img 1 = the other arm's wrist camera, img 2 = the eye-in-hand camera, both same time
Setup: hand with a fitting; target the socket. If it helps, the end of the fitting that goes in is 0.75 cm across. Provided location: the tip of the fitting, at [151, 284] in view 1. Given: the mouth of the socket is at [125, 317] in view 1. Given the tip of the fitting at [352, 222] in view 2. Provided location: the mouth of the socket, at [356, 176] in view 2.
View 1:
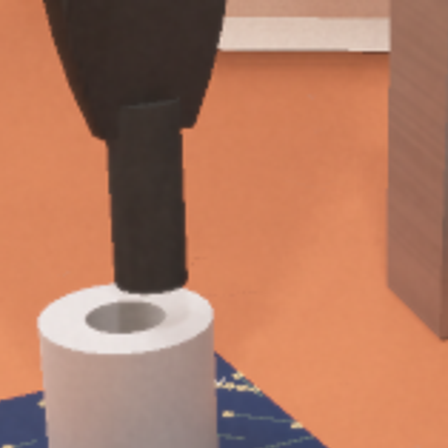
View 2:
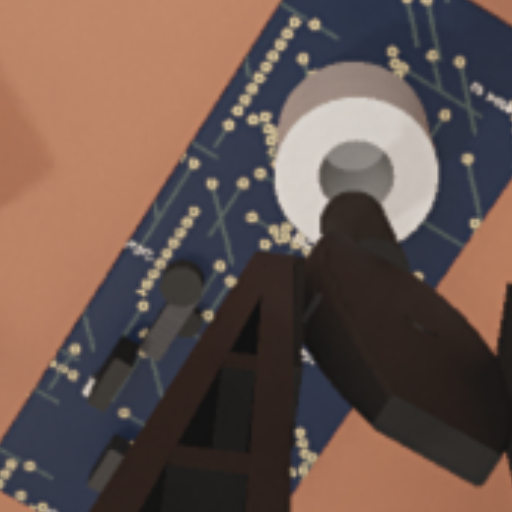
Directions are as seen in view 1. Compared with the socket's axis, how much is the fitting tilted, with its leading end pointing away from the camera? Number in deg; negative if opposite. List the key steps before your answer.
If it were straight, the fitting would be seen about 68° from end-on
It's seen about 74° from end-on
Its tail end leans 74 - 68 = 6° away from the camera, so its leading end points towards the camera
Answer: -6
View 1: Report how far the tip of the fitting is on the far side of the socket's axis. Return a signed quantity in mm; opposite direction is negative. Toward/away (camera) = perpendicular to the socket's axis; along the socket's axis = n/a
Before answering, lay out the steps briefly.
View 1: leading end at [151, 284], socket at [125, 317]
View 2: leading end at [352, 222], socket at [356, 176]
Let g be the gap along the axis, d the offset away from view 1's camera, and s the offset to the right in view 1
s ≈ 2.8 mm
In view 1 it looks 3.1 mm out along the axis: 0.92 g + 0.39 d = 3.1
In view 2 it looks -0.8 mm across the axis (right is positive): 0.86 d + 0.52 s = -0.8
Solving: g = 4.5 mm, d = -2.6 mm
Answer: -2.6
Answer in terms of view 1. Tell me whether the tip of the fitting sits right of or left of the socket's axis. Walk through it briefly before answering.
Leading end at [151, 284], socket at [125, 317]
Gap along the axis ≈ 4.5 mm
Pushed straight in, it lands at [153, 325]
Its miss has a component of 27.5 px right
Scale that way ≈ 9.72 px/mm
Offset = 27.5 / 9.72 = 2.8 mm
Answer: right
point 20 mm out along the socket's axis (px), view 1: [113, 125]
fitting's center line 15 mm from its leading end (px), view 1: [143, 133]
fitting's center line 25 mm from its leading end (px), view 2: [381, 297]
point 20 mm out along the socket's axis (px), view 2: [361, 239]
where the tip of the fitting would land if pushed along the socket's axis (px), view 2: [351, 209]
